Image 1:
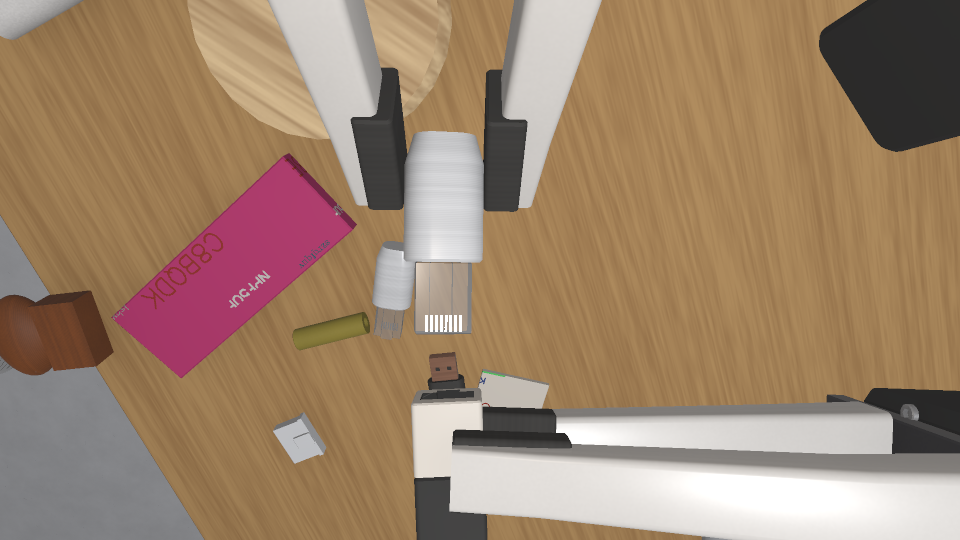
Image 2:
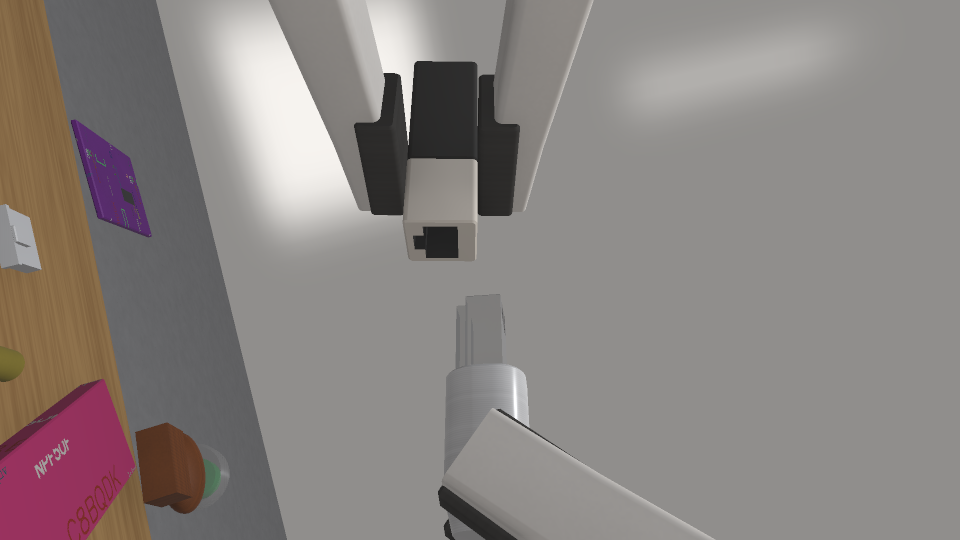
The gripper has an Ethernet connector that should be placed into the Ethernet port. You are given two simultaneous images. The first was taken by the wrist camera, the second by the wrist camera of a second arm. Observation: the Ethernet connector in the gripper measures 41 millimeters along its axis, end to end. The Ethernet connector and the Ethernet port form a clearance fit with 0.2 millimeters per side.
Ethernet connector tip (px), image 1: (442, 332)
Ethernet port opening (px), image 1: (447, 395)
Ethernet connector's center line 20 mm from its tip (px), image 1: (443, 238)
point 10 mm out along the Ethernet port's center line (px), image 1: (445, 351)
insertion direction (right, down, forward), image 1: [0.04, 1.00, 0.01]
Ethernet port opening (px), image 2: (441, 242)
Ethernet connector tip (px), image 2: (486, 309)
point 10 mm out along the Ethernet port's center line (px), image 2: (439, 285)
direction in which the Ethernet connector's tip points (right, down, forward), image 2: [-0.01, -0.84, 0.55]
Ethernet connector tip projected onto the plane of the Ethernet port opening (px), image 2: (485, 243)
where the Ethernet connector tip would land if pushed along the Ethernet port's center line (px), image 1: (445, 404)
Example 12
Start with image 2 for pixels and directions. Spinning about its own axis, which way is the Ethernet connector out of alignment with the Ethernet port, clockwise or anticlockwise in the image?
It's out anticlockwise.
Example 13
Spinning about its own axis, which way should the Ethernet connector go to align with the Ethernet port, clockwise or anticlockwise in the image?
It should go clockwise.
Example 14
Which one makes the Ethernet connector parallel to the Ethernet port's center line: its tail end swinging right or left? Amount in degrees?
0°
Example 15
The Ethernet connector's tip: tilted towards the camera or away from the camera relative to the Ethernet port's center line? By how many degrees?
3° away
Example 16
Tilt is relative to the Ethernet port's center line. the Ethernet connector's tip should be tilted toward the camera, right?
yes
